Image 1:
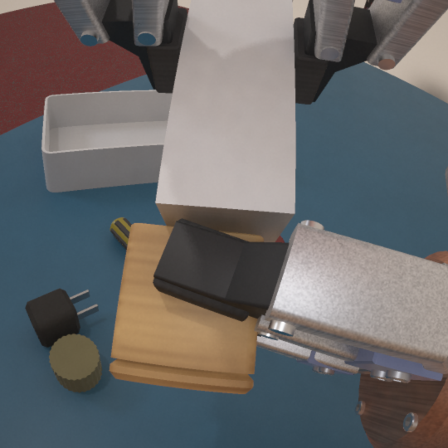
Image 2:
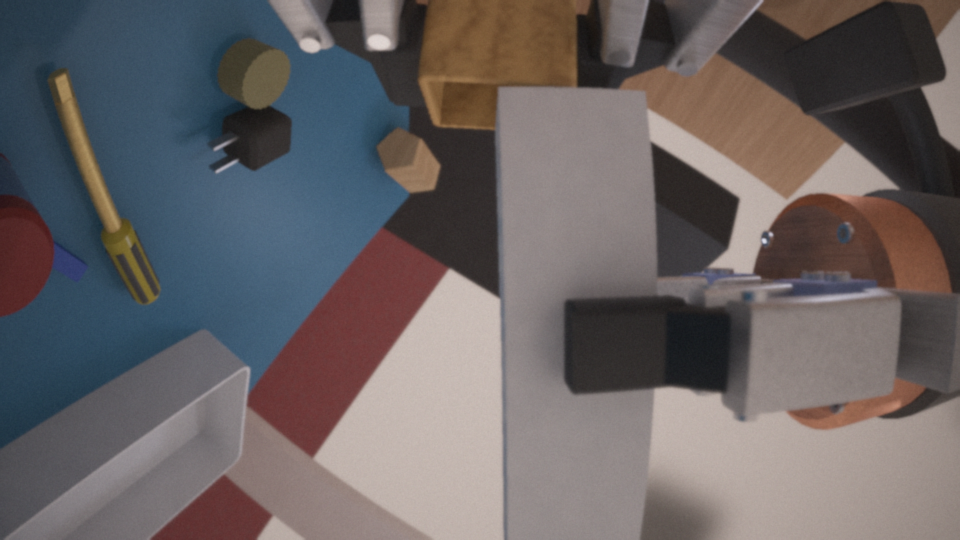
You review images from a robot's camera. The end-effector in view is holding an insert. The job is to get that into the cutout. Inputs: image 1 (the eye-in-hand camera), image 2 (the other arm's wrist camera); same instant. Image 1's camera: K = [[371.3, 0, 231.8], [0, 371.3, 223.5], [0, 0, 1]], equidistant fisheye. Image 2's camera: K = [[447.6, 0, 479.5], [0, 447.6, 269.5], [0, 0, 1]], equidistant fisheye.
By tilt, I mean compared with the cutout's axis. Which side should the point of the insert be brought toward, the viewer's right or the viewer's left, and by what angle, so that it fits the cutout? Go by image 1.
The viewer's left, 2°
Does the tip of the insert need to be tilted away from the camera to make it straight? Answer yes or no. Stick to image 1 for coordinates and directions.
no
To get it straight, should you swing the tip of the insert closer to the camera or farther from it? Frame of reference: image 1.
closer
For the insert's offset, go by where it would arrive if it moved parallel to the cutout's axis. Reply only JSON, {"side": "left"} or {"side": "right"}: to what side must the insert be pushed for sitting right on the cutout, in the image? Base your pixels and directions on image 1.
{"side": "left"}
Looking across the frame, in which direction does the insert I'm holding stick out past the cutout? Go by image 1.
To the right.
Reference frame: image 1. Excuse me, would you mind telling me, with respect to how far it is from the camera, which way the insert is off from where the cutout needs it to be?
Too near the camera
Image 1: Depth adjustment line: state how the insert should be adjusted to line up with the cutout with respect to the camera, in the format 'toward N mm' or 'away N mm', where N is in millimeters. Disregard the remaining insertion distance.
away 15.2 mm
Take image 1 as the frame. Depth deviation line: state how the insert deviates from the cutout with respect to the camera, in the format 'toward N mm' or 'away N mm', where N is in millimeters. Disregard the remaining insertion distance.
toward 15.2 mm
